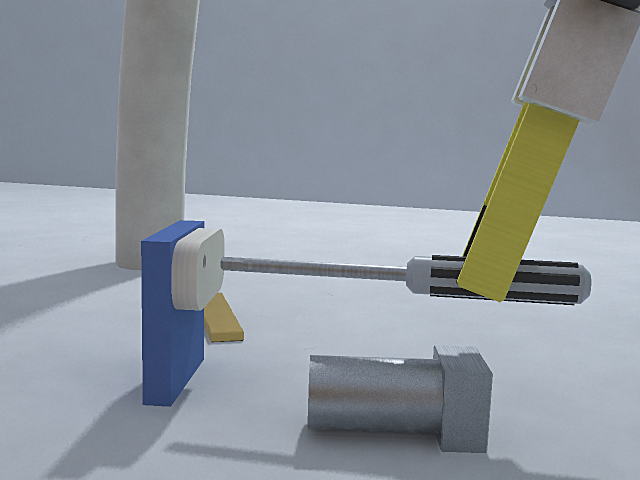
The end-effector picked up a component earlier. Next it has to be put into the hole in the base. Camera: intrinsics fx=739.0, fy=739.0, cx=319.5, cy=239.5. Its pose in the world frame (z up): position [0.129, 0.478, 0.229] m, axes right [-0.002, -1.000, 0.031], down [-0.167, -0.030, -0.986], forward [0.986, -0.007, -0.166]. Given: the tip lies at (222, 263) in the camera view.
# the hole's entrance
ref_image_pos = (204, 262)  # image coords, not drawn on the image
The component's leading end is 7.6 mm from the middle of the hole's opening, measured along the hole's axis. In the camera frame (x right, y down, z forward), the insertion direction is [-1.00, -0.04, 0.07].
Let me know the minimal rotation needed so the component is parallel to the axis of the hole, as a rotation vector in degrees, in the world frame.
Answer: [1, 0, 6]
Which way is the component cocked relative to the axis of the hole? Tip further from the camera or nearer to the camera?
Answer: Further
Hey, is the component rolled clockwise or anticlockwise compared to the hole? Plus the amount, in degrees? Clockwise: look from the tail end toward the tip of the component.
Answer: Hard to tell from this view: somewhere between 27 degrees clockwise and 8 degrees anticlockwise. A closer look or another angle would help.
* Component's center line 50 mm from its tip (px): (336, 270)
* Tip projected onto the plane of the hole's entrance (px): (204, 262)
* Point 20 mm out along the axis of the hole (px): (250, 264)
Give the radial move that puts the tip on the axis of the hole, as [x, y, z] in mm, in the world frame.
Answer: [-0.1, 0.0, 0.3]
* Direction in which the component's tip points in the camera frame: [-0.98, -0.05, 0.17]
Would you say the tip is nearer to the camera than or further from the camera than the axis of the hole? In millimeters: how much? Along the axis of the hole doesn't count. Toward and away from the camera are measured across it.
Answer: Further, 0.1 mm
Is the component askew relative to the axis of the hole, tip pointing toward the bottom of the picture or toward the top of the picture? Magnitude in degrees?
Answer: Up, 1 degree
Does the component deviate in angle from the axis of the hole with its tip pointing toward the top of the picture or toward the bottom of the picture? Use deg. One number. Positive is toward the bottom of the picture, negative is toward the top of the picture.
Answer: -1
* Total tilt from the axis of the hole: 6 degrees
